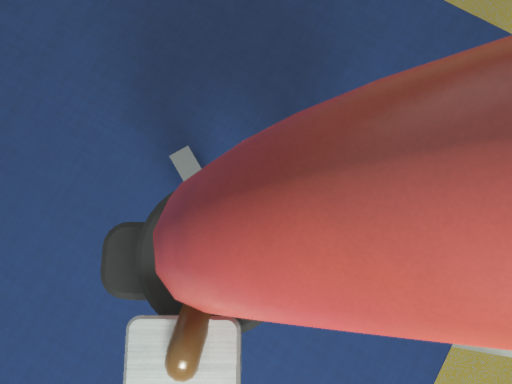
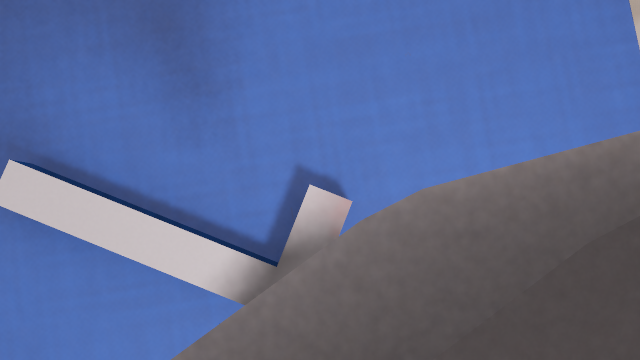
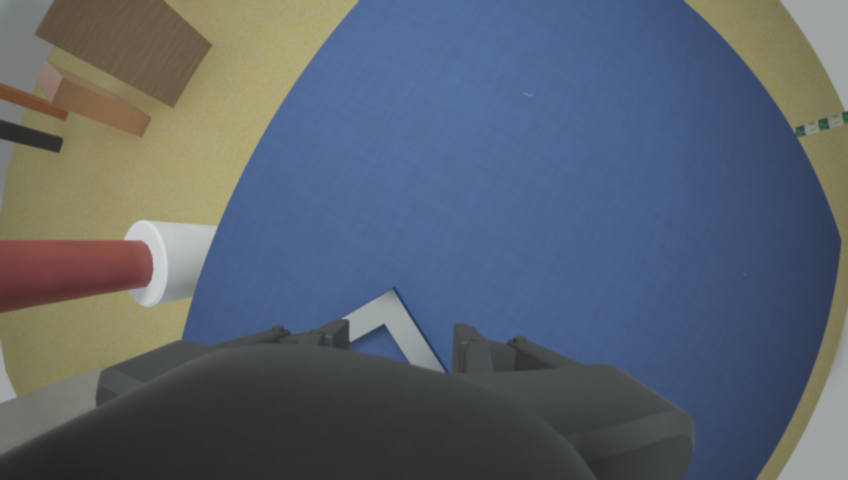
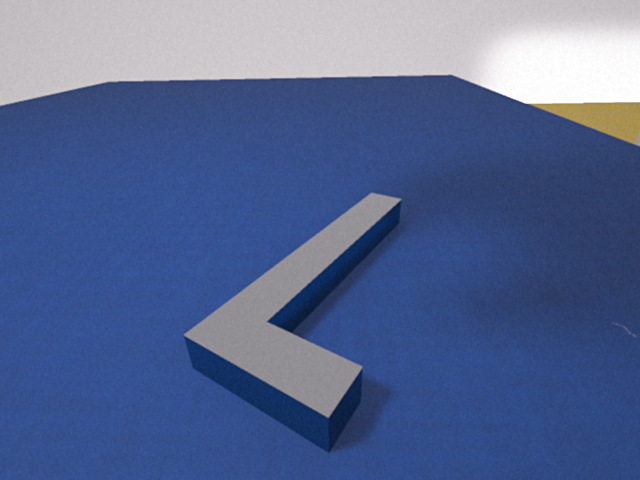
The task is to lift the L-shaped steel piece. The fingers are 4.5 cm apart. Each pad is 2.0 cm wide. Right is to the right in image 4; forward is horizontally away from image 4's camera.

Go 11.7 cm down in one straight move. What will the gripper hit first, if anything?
The L-shaped steel piece
